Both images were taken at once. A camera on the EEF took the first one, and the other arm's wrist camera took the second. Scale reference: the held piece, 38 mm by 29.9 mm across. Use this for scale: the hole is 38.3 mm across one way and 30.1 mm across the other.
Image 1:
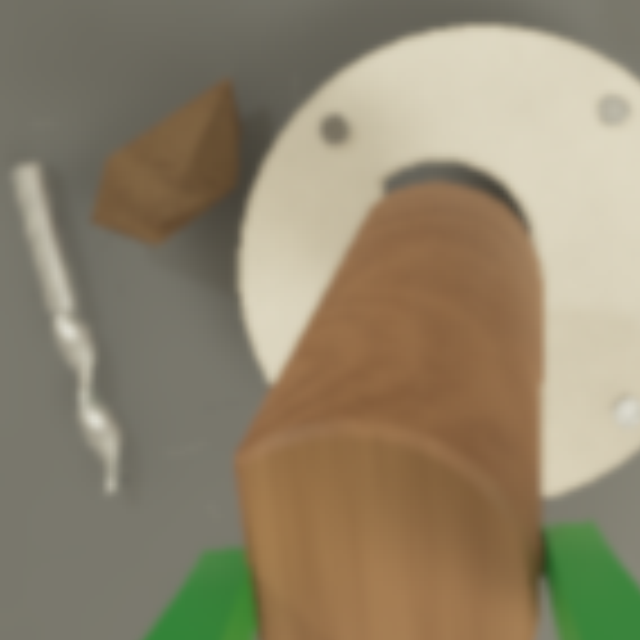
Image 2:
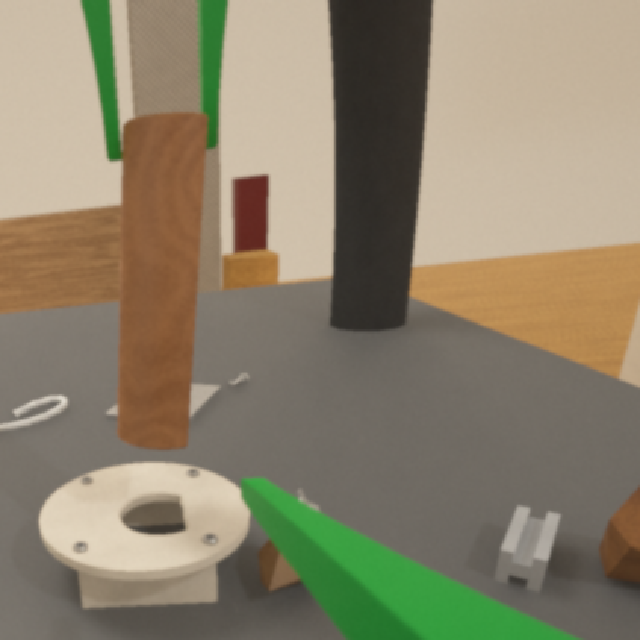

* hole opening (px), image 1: (441, 252)
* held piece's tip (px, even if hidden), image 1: (438, 286)
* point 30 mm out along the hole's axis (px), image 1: (446, 275)
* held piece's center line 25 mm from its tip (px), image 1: (428, 324)
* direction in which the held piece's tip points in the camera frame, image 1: [0.08, -0.35, 0.93]
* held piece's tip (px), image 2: (159, 436)
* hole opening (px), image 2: (160, 512)
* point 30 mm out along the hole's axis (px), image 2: (156, 455)
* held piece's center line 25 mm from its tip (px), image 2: (161, 382)
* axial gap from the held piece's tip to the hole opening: 38.8 mm
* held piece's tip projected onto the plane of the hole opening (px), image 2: (163, 511)
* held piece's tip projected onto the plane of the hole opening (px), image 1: (433, 255)
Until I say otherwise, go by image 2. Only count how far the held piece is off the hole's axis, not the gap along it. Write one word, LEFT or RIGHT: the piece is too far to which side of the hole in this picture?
RIGHT
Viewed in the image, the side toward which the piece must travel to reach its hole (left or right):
Left
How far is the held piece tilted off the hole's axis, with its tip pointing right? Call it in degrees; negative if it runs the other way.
-5.6
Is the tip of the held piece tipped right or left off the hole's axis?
left
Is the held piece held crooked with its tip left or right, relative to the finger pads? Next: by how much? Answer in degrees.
5.8° left
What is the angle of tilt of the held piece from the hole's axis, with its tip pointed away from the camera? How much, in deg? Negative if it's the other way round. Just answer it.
-5.3
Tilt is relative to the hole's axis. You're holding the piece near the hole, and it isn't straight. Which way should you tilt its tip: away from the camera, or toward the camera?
away
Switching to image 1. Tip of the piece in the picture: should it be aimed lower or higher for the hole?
lower
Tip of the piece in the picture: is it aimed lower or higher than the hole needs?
higher
